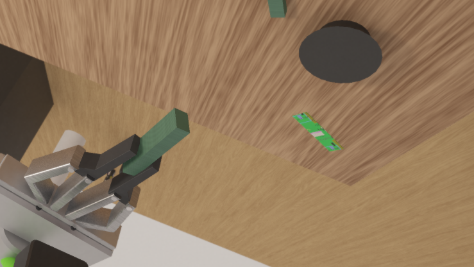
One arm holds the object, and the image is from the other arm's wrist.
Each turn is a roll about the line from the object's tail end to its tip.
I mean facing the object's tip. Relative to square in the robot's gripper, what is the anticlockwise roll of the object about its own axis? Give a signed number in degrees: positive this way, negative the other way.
16
